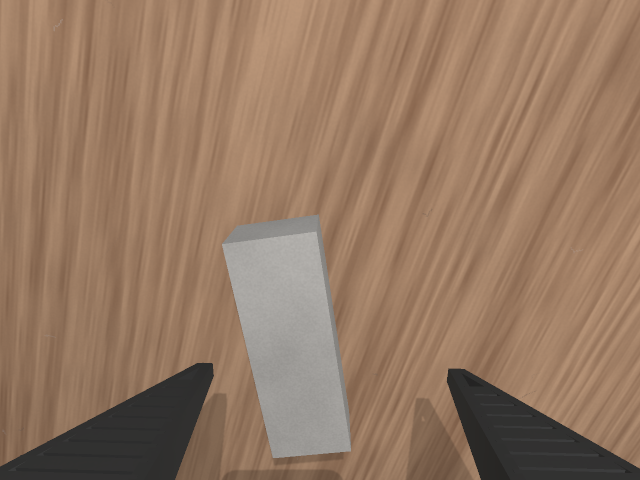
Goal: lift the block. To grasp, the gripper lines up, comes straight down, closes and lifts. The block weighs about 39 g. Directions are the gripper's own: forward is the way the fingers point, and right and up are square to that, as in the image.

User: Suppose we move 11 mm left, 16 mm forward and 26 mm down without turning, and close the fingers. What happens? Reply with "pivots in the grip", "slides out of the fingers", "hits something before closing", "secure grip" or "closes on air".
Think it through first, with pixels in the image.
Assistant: Open fingertips: (201, 401) and (395, 406)
Their height above the table: 13 mm
Way in: clear.
The fingers overlap it by 6 mm from their tips.
Width at the pads: 28 mm
Once gripped, the pads press on it about 5° from head-on.
Weight: about 39 g
Center of mass: (295, 340), 24 mm horizontally from the middle of where it's gripped
The pads can hold that.
Answer: secure grip
